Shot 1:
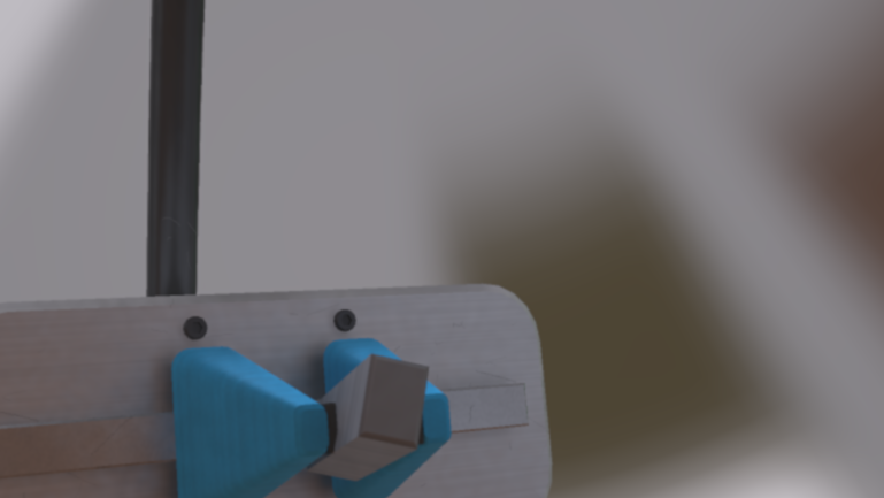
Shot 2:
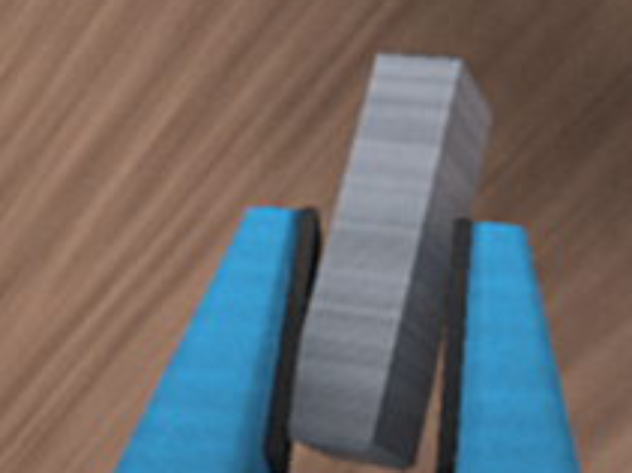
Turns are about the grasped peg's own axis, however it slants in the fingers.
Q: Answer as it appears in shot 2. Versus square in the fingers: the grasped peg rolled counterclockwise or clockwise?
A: counterclockwise
